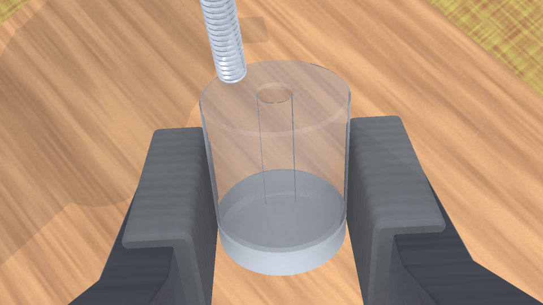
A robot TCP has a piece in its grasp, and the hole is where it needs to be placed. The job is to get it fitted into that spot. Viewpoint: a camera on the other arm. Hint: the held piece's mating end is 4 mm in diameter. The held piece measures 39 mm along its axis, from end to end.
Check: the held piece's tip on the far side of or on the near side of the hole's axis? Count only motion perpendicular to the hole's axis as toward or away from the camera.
Far side
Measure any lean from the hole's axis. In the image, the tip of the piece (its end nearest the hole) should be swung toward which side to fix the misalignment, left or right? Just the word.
left
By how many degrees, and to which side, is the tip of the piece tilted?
3° to the right
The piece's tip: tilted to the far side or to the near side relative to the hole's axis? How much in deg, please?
Far side, 20°
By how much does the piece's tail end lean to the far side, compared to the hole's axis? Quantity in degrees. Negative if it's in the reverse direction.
-20
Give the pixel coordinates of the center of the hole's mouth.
(274, 92)
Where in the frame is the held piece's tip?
(232, 73)
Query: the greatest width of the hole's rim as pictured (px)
36 px
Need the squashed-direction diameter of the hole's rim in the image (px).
17 px
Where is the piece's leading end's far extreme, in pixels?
(231, 62)
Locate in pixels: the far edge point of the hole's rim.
(273, 83)
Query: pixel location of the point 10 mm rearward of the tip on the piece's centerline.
(220, 13)
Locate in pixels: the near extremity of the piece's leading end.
(233, 84)
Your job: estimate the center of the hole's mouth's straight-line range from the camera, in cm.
6.6 cm
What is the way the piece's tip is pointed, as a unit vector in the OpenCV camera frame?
[0.09, 0.56, 0.83]
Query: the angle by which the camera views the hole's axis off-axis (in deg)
61°
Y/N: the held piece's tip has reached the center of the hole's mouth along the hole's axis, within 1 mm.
Yes
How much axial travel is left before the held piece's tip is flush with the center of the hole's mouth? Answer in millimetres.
0.8 mm
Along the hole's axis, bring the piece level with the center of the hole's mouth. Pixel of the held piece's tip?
(232, 78)
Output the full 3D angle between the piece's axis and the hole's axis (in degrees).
20°
